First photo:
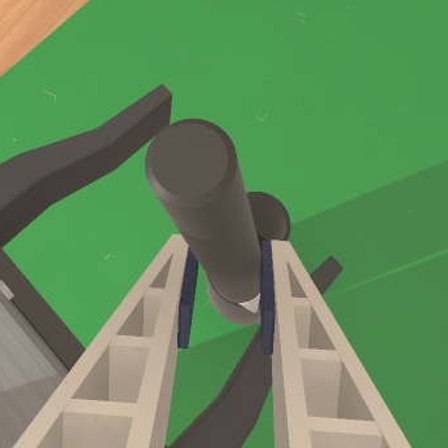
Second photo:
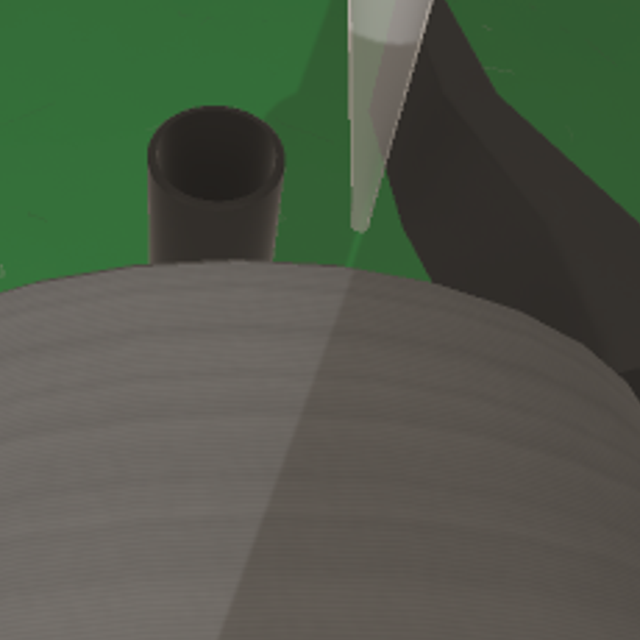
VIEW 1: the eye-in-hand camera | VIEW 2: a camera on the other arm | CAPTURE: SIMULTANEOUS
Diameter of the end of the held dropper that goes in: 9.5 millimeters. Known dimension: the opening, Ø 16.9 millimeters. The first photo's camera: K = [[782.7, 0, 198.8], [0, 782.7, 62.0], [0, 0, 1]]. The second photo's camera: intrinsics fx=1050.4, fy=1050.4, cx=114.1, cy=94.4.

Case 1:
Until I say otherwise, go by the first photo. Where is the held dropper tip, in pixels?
x=254, y=309

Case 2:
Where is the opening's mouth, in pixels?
x=256, y=224

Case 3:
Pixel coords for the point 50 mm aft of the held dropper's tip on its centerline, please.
x=240, y=276

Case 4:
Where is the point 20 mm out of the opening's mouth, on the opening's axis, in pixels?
x=259, y=207

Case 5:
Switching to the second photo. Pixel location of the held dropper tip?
x=359, y=225

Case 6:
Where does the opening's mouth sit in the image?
x=215, y=153

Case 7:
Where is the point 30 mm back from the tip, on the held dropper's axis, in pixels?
x=380, y=67

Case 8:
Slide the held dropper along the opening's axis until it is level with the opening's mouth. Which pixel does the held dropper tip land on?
x=353, y=254

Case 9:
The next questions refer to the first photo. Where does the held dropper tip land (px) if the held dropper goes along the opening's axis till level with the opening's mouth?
x=253, y=312

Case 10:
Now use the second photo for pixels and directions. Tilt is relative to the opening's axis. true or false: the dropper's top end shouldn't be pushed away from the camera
false

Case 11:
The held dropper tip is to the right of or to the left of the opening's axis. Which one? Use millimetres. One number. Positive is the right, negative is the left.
20

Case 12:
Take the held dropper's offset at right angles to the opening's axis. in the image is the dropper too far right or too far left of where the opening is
too far right

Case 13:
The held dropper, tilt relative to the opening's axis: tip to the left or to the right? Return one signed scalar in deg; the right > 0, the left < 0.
3.3

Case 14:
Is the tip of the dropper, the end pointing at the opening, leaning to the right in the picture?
Yes

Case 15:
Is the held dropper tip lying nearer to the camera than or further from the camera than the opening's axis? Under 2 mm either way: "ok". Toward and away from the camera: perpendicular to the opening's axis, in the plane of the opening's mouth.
Nearer

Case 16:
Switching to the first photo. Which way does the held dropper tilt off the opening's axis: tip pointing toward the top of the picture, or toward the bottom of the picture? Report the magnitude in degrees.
Down, 0.5°
